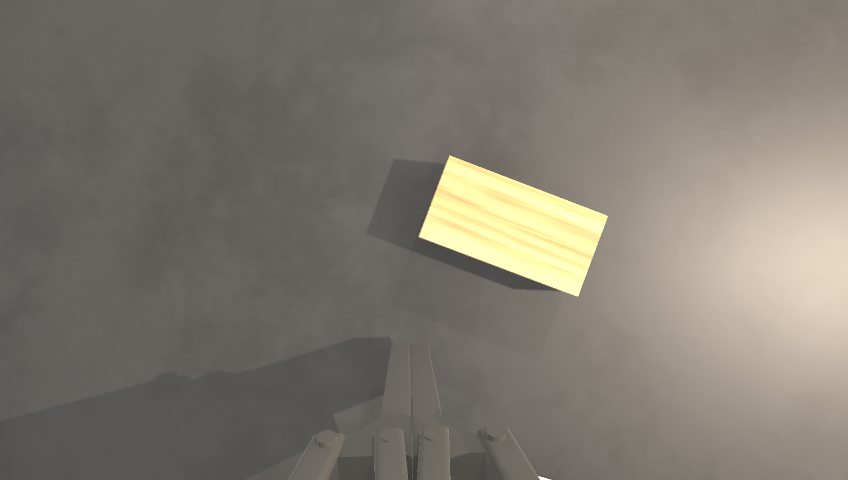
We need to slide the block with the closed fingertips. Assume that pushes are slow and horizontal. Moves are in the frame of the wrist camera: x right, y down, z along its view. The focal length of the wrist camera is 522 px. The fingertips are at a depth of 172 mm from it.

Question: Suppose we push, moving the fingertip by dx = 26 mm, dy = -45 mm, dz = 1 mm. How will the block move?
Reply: It slides, and turns clockwise by about 25° (seen from above).
